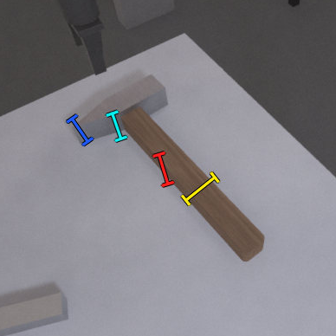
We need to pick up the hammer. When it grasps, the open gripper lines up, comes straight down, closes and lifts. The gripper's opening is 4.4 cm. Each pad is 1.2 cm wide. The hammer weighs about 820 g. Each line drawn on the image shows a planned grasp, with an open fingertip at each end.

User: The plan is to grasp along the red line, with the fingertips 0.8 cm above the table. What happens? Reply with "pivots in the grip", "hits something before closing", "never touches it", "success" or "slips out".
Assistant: hits something before closing
